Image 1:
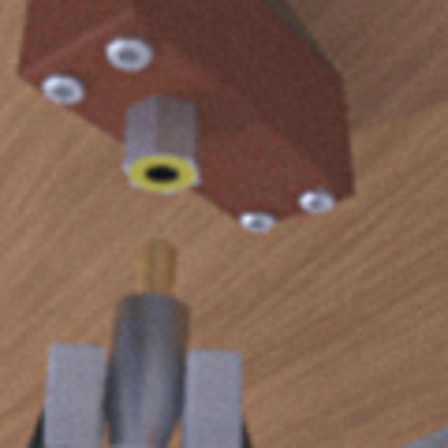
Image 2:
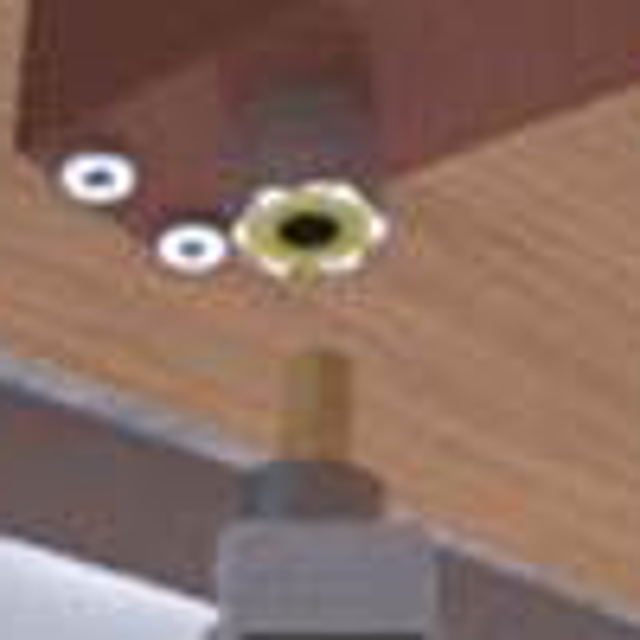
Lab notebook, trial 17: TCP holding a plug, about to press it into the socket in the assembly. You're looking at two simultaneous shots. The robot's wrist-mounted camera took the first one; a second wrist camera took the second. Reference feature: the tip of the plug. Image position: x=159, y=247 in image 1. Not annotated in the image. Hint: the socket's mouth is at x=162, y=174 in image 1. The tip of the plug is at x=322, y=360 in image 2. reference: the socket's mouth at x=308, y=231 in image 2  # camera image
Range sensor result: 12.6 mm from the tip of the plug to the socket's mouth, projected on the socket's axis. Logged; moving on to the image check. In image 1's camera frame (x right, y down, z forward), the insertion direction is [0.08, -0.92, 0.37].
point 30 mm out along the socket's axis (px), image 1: x=155, y=355
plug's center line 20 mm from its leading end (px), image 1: x=146, y=368
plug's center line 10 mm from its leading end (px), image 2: x=314, y=476
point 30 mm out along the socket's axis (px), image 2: x=325, y=564
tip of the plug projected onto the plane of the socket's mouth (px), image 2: x=315, y=231
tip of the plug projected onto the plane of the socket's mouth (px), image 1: x=161, y=176
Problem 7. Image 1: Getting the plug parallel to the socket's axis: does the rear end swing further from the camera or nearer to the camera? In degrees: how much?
5 degrees further
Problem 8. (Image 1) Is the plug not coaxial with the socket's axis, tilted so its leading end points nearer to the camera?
no
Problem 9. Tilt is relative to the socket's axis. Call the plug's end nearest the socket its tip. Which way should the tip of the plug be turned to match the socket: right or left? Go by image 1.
Left
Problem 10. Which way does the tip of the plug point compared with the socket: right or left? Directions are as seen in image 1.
Right
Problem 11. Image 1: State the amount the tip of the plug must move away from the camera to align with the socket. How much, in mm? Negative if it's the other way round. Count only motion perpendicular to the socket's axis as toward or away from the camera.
-1
